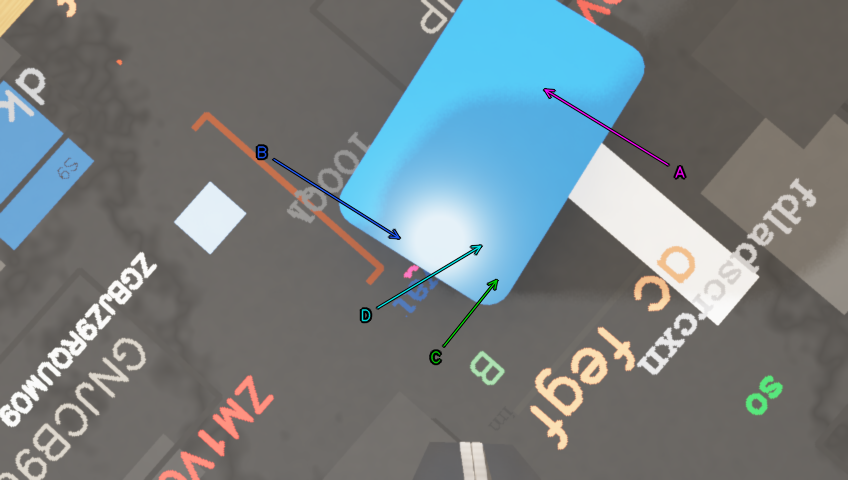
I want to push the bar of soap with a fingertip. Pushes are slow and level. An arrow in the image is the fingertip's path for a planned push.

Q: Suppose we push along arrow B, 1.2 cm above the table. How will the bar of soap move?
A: It slides, and turns counterclockwise by about 25° (seen from above).
